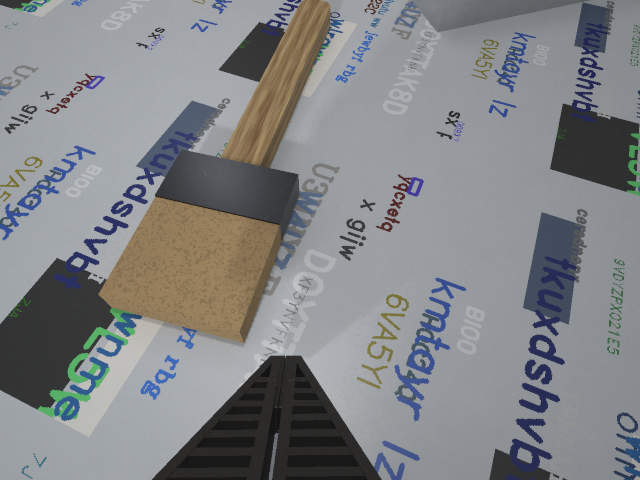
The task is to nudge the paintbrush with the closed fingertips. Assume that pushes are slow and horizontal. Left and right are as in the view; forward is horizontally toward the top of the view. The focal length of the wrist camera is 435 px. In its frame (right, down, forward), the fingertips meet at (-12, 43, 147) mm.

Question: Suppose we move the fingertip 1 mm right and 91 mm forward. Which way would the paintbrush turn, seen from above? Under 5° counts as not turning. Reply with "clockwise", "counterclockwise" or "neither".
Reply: neither

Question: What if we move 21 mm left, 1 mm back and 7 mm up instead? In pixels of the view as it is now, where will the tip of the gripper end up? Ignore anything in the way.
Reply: (218, 364)
